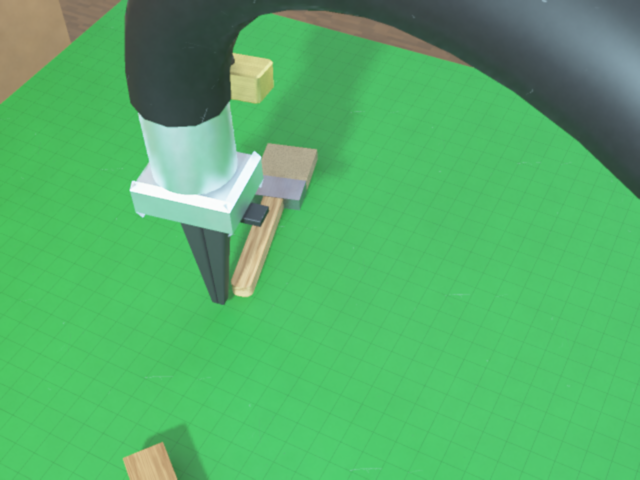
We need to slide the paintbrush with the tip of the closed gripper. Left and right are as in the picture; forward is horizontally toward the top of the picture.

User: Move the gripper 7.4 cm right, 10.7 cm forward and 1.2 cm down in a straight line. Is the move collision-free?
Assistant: No
